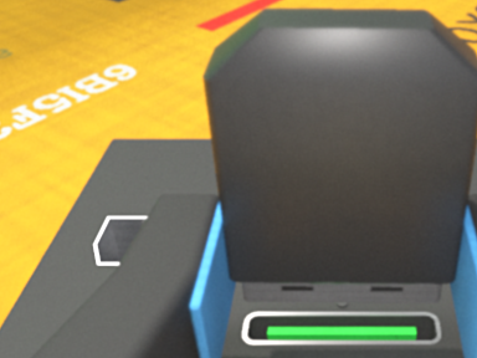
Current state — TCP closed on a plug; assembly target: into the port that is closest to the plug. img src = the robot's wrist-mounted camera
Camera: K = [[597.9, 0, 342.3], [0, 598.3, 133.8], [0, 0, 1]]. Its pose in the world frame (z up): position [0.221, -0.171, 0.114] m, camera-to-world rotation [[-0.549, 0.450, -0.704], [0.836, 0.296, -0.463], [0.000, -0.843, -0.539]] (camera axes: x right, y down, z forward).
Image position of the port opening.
(341, 327)
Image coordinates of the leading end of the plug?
(342, 292)
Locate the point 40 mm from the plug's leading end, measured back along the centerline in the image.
(344, 79)
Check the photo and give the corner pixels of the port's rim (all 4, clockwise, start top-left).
(249, 315), (434, 315), (438, 340), (245, 340)
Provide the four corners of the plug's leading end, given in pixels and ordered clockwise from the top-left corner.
(246, 280), (437, 281), (441, 304), (242, 303)
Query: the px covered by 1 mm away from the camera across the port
4.6
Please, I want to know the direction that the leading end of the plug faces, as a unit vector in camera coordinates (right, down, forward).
[-0.01, 0.84, 0.54]
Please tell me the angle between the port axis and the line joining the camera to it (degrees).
39 deg
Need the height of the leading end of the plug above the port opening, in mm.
9 mm
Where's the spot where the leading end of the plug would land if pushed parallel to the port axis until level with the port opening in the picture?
(342, 327)
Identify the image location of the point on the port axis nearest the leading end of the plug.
(341, 292)
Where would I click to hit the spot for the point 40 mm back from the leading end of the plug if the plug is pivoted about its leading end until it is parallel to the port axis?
(341, 78)
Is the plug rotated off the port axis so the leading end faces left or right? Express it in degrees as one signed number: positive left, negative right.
1
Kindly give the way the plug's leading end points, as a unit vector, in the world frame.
[0.00, -0.01, -1.00]
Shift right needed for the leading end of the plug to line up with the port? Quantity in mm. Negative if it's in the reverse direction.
0
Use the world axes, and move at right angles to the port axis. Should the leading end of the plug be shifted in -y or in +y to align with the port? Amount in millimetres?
0 mm
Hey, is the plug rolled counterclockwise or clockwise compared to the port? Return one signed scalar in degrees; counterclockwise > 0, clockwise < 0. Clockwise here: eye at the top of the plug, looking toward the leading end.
0
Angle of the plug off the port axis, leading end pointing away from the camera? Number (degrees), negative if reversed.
0
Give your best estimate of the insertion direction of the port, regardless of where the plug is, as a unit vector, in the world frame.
[0.00, 0.00, -1.00]
